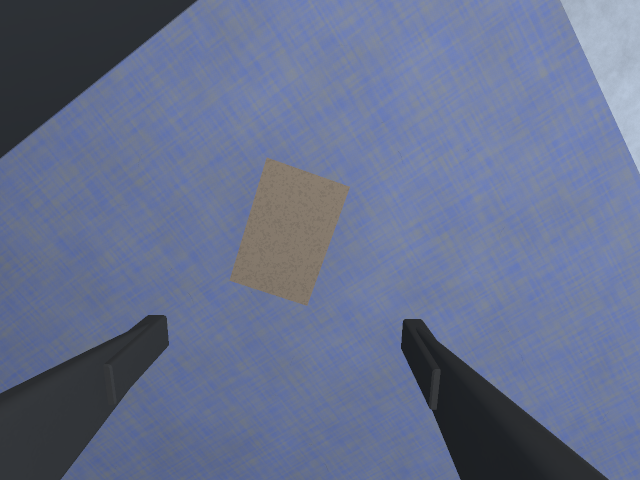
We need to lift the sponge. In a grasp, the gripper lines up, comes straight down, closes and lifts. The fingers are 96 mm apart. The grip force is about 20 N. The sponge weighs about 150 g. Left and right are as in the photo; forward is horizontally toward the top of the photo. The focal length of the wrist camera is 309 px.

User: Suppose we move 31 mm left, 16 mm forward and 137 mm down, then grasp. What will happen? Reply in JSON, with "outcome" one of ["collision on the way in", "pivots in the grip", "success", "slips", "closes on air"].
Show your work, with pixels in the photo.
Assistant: Open fingertips: [208, 233] and [323, 235]
Their height above the table: 7 mm
Way in: a finger hits the sponge at [327, 248].
Answer: {"outcome": "collision on the way in"}

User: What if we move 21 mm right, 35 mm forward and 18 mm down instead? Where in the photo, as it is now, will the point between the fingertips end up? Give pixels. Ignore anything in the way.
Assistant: [334, 240]

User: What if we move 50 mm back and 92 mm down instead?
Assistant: [300, 333]

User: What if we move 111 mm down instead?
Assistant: [301, 261]

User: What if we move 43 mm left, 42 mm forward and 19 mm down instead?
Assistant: [190, 225]

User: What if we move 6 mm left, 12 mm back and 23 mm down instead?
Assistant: [278, 331]

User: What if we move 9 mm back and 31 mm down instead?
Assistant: [292, 320]

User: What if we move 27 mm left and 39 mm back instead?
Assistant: [225, 415]

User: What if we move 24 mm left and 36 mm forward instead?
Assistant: [220, 246]
